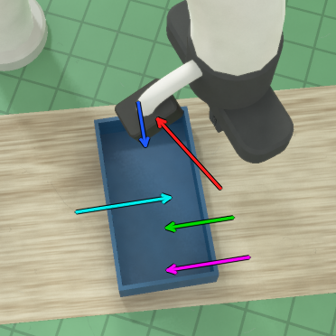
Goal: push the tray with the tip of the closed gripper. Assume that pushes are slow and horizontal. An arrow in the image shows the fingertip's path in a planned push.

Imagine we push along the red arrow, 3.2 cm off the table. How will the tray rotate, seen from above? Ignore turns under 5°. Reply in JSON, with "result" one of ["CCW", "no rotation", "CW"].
{"result": "CCW"}
